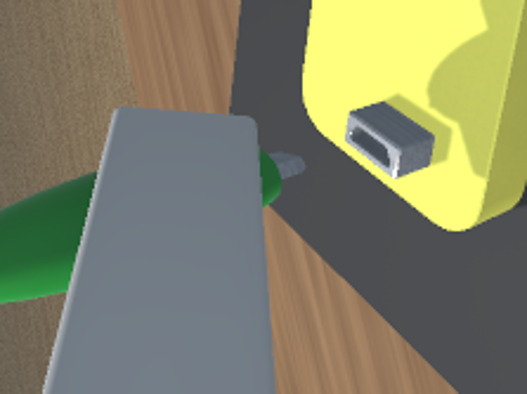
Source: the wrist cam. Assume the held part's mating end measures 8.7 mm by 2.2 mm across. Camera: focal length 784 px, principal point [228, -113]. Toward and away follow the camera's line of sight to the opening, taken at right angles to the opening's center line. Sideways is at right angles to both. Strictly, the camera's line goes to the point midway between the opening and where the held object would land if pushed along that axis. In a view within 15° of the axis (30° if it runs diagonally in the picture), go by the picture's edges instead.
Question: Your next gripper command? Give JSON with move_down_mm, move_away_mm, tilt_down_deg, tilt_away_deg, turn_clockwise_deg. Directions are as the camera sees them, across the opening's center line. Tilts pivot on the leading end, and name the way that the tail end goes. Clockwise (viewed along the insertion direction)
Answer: {"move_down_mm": 1.8, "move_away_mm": -1.6, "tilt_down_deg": 0, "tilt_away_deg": 0, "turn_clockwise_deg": 25}
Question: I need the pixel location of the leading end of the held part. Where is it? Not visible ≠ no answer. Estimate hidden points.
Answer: [291, 159]
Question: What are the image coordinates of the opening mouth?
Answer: [369, 144]
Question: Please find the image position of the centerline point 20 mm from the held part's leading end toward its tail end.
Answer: [186, 195]
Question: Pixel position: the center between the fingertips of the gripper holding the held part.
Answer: [179, 185]
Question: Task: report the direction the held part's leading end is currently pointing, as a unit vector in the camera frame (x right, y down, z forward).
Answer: [0.83, -0.07, 0.55]
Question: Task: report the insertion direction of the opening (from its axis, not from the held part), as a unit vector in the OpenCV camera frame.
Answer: [0.83, -0.07, 0.55]
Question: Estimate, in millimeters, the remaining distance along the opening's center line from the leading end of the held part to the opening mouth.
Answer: 15.3 mm
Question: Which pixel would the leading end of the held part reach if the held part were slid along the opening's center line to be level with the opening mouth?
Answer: [360, 136]
